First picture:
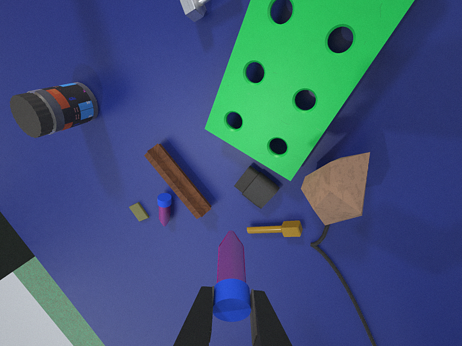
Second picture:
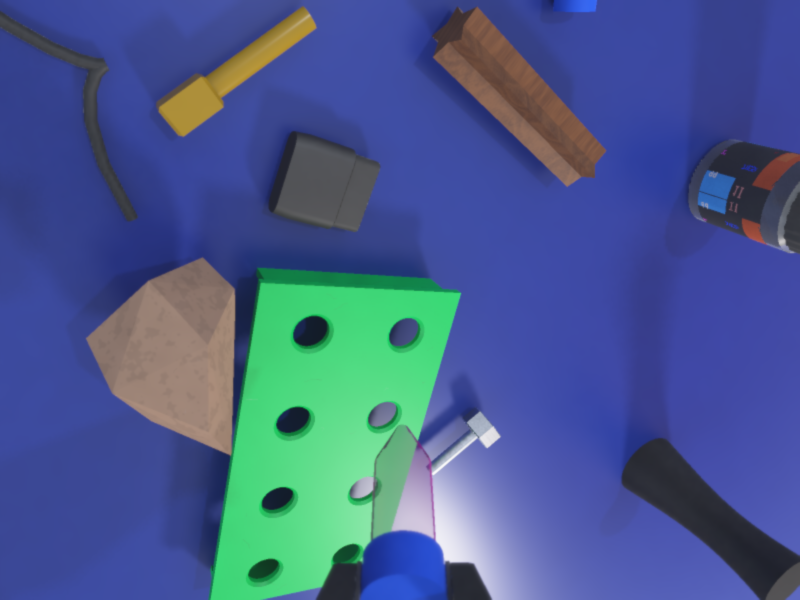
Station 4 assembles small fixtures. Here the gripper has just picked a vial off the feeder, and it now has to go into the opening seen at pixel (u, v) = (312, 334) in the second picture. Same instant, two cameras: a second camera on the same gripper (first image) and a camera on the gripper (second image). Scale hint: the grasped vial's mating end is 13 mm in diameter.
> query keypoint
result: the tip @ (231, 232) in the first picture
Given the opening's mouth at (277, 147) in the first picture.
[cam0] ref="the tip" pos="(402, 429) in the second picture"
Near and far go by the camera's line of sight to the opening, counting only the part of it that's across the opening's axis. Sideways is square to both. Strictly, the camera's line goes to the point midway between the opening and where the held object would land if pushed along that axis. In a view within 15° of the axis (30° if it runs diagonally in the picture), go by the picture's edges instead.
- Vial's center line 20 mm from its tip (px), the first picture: (231, 261)
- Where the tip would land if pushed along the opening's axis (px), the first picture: (274, 168)
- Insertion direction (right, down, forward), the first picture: [0.42, -0.43, 0.80]
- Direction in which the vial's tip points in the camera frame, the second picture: [0.00, -0.50, 0.87]
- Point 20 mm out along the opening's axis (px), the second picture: (329, 360)
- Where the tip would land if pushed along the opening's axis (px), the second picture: (304, 291)
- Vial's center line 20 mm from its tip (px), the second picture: (402, 493)
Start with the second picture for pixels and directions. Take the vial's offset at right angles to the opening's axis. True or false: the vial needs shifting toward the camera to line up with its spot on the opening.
False
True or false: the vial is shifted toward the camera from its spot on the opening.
True
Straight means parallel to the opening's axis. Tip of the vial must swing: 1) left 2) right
1
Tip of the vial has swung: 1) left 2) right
2
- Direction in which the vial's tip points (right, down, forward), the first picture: [0.00, -0.50, 0.87]
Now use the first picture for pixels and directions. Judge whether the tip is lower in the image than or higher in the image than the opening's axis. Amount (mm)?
Lower, 18.3 mm
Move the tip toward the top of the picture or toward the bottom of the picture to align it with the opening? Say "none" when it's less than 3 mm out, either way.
Up
